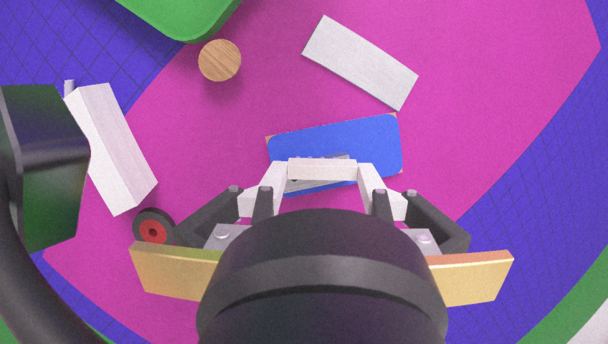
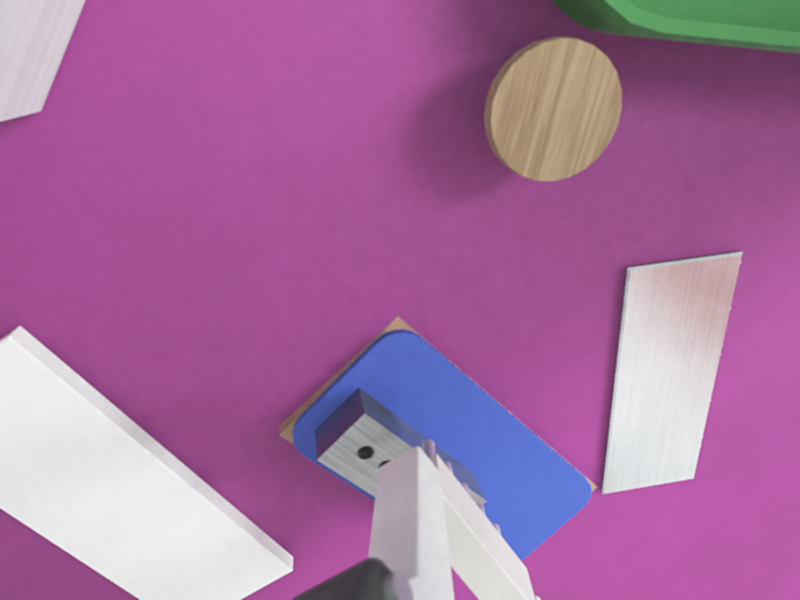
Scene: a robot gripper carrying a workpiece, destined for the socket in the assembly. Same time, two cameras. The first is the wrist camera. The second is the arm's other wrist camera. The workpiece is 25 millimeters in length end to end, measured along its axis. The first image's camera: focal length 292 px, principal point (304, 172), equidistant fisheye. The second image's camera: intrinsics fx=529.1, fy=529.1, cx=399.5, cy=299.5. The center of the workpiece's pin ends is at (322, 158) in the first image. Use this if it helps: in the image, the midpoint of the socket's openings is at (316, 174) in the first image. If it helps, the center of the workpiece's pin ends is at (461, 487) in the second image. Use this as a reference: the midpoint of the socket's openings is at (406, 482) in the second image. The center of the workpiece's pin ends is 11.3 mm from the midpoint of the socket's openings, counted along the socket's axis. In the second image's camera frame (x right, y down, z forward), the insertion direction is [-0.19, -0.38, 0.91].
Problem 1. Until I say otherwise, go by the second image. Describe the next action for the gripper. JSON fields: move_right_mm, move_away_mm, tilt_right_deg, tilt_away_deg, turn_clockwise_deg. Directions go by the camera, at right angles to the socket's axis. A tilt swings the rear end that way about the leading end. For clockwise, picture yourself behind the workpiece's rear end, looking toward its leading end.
{"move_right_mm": -13.4, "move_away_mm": 2.0, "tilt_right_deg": 10, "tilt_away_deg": 6, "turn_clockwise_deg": -11}
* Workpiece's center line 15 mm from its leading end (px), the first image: (322, 167)
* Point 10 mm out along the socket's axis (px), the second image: (414, 508)
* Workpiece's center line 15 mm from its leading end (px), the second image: (468, 531)
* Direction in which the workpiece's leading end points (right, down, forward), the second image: [0.00, -0.34, 0.94]
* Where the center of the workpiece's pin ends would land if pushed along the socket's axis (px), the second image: (449, 459)
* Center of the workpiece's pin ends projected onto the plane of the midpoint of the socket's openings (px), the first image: (319, 155)
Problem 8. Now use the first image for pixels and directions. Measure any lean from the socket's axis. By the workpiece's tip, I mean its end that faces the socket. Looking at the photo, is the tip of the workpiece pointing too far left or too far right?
It's pointing too far right.
